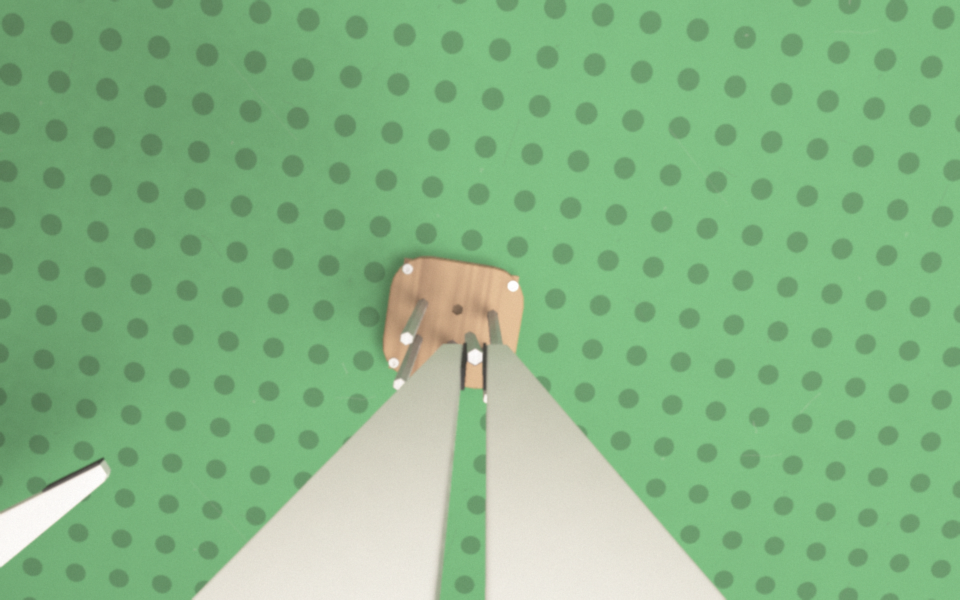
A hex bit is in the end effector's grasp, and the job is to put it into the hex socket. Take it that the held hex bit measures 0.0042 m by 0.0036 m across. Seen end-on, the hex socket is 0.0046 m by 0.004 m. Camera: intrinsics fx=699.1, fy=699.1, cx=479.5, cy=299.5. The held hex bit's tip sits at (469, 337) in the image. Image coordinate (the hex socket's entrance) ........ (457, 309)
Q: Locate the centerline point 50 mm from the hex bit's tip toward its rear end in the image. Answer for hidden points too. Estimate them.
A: (473, 350)

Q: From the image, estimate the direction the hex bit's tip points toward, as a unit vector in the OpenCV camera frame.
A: [-0.03, -0.01, 1.00]

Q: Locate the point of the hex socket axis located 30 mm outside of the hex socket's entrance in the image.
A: (455, 324)

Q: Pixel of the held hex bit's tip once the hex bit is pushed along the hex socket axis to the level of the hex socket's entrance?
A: (470, 316)

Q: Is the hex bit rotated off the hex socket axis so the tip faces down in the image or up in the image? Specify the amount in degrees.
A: Down, 8°

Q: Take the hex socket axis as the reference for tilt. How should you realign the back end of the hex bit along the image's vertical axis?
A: Tilt it down

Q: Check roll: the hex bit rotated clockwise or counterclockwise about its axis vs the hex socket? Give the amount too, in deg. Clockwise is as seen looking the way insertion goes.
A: Counterclockwise, 9°

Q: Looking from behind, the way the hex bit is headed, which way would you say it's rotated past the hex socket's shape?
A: Counterclockwise.

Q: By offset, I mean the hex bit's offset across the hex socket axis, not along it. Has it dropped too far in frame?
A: Yes

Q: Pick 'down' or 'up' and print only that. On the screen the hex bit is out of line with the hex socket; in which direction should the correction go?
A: up

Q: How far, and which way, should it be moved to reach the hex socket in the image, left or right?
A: 5 mm left

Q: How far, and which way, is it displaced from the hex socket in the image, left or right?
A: 5 mm right

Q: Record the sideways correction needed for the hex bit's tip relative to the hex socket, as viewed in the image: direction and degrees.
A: Right, 2°

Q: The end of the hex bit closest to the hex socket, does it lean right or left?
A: It leans left.
